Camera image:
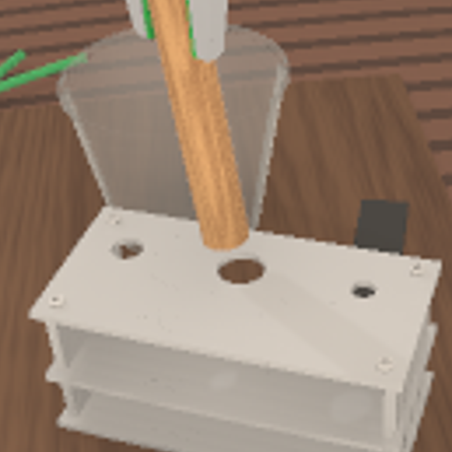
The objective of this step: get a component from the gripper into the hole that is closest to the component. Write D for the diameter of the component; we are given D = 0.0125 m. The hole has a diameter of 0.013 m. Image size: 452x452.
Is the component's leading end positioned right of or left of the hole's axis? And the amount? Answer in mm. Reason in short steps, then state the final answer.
Leading end at (226, 236), hole at (241, 268)
Gap along the axis ≈ 8.3 mm
Pushed straight in, it lands at (228, 260)
Its miss has a component of 12.7 px left
Scale that way ≈ 3.76 px/mm
Offset = 12.7 / 3.76 = 3.4 mm
Answer: left, 3.4 mm

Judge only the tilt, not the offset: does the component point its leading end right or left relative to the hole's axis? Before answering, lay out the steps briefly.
Leading end at (226, 236)
50 mm back along its center line: (189, 68)
If it were straight, that would be at (212, 69)
The difference has a component of 22.6 px left
At about 4.22 px/mm, that's 22.6 / 4.22 = 5.4 mm
Its tail end leans asin(5.4 / 50) = 6° that way, so its leading end points right
Answer: right

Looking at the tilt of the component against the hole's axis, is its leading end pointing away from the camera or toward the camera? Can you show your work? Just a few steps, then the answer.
If it were straight, the component would be seen about 52° from end-on
It's seen about 55° from end-on
Its tail end leans 55 - 52 = 3° away from the camera, so its leading end points toward the camera
Answer: toward

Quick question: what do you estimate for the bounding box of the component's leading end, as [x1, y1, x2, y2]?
[202, 222, 249, 250]

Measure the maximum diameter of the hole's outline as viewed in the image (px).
49 px

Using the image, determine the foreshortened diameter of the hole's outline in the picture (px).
31 px

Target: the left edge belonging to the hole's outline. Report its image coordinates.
(217, 270)

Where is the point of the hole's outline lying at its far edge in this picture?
(240, 252)

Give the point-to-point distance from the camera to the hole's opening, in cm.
28.9 cm

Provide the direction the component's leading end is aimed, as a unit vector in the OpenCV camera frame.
[0.11, 0.78, 0.61]
